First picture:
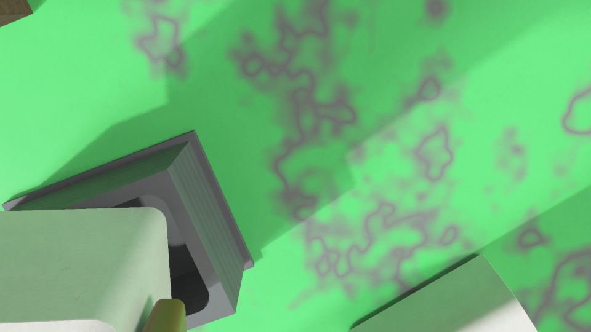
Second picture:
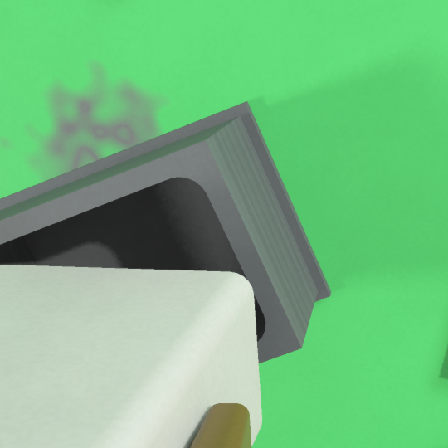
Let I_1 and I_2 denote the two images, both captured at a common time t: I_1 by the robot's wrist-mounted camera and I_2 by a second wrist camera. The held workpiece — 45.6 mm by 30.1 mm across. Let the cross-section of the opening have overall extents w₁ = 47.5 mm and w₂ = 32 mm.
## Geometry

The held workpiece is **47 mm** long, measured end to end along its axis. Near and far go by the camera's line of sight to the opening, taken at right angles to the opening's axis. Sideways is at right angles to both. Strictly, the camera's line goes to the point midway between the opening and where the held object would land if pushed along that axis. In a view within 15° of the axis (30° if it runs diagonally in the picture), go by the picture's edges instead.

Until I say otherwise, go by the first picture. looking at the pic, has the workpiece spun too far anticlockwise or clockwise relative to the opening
clockwise
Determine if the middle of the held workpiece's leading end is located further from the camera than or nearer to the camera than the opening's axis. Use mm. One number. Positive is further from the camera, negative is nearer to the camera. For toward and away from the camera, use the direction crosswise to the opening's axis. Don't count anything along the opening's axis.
-2
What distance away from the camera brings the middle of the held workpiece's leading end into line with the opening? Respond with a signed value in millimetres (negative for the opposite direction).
2
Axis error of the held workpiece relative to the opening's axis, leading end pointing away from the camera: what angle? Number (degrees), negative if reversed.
4
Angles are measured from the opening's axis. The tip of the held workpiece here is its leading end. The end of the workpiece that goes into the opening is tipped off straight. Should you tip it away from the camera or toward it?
toward
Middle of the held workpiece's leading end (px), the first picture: [66, 273]
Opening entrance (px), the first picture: [97, 282]
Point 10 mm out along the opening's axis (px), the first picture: [81, 304]
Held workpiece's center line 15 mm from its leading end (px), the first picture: [42, 306]
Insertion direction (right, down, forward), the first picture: [0.00, -0.28, 0.96]
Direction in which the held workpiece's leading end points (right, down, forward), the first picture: [-0.09, -0.25, 0.96]
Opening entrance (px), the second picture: [109, 303]
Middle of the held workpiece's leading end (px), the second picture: [122, 352]
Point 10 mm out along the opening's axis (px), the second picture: [86, 327]
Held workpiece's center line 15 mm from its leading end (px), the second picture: [77, 401]
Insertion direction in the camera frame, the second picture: [0.00, -0.28, 0.96]
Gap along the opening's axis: 7 mm
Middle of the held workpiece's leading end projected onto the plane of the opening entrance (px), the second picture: [136, 335]
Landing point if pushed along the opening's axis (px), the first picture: [77, 259]
